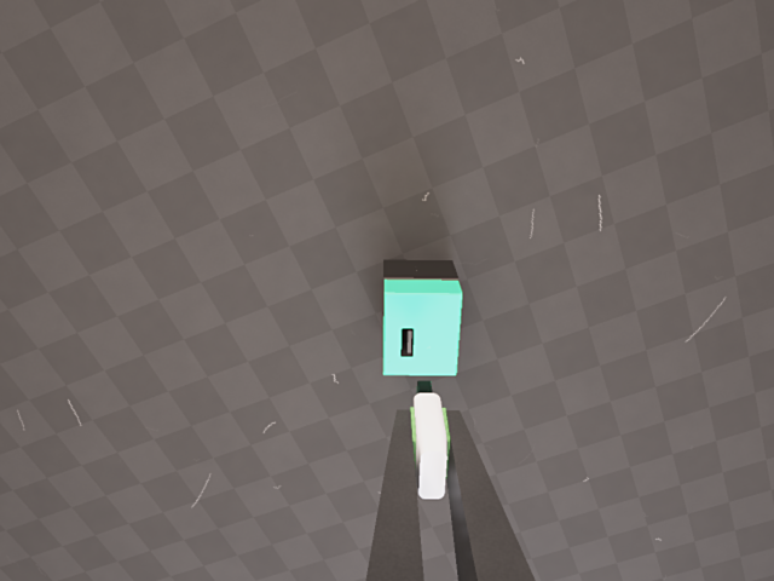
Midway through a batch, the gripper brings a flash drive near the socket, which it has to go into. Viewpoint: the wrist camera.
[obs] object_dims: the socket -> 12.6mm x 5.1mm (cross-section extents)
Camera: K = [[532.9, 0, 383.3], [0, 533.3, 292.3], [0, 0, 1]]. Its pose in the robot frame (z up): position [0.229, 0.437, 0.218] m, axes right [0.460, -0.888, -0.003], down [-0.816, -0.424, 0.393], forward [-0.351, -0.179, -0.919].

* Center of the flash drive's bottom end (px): (423, 395)
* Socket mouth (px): (407, 342)
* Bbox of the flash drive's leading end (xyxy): [415, 380, 430, 411]
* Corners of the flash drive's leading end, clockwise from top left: (417, 380), (430, 380), (429, 411), (415, 411)
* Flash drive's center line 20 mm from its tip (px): (427, 434)
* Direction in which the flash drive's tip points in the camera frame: [0.00, -0.39, 0.92]
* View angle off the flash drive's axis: 34°
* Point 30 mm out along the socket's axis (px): (410, 385)
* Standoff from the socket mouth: 33.6 mm
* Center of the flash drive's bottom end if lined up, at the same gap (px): (411, 391)
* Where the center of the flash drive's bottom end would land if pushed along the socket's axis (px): (417, 346)
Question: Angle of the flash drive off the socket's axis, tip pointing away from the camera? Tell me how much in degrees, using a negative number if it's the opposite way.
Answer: 0
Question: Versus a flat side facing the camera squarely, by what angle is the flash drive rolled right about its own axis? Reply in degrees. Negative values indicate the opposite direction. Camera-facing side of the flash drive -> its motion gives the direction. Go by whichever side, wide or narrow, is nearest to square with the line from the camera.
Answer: 8
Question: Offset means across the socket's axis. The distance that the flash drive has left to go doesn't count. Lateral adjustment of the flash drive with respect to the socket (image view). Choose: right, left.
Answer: Left
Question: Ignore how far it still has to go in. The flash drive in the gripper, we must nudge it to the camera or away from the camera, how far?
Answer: To the camera, 2.0 mm.
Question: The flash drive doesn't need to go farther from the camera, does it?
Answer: No, it doesn't.
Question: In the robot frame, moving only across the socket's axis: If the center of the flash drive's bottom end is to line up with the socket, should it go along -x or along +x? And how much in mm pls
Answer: 0.4 mm -x
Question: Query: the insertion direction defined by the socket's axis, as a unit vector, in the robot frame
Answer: [0.00, 0.00, -1.00]
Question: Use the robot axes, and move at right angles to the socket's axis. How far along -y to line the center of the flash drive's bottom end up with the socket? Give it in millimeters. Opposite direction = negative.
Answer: -4.3
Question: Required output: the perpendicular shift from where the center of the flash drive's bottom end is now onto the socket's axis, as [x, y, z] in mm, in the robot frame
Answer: [-0.4, 4.3, 0.0]
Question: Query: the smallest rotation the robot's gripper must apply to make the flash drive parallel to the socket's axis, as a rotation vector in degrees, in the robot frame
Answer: [0, 0, 0]
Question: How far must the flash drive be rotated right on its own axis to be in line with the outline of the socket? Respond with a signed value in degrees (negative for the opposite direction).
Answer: 0
